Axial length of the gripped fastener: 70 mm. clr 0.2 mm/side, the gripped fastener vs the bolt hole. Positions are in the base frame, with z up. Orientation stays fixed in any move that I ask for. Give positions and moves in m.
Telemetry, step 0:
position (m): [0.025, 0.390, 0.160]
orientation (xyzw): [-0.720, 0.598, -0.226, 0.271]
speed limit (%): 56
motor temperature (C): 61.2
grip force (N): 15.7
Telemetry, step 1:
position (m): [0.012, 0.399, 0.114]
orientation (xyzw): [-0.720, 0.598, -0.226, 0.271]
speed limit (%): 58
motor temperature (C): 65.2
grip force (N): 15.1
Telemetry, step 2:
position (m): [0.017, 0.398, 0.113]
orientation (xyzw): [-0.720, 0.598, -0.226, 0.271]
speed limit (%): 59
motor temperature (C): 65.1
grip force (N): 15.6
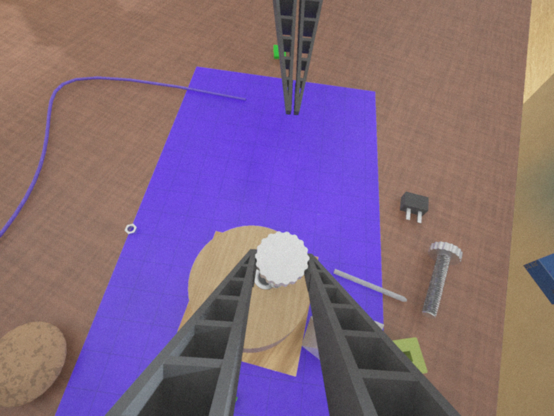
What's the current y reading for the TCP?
0.398 m
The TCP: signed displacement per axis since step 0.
[-0.008, 0.008, -0.047]
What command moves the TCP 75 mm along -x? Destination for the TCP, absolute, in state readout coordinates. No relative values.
[-0.058, 0.398, 0.113]
